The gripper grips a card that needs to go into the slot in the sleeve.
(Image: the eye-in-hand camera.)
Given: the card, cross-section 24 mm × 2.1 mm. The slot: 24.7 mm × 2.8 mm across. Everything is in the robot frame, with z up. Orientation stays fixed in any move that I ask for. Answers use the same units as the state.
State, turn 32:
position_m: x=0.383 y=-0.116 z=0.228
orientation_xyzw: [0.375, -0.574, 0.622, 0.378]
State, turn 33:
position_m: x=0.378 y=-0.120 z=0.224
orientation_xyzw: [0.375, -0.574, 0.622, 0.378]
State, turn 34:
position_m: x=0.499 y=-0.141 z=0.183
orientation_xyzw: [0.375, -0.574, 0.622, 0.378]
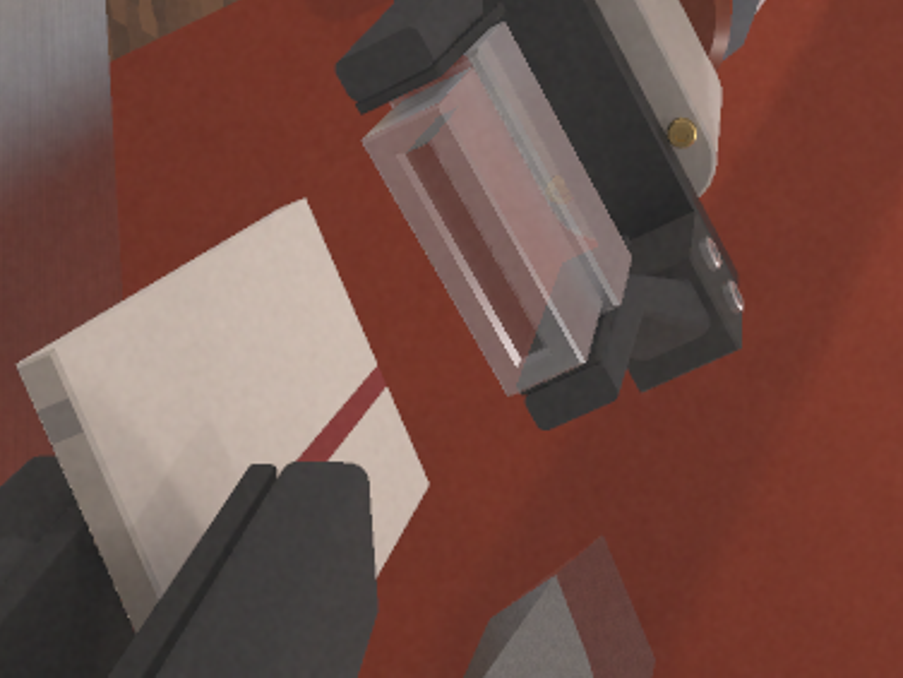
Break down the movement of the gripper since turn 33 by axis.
x=0.121 y=-0.021 z=-0.041
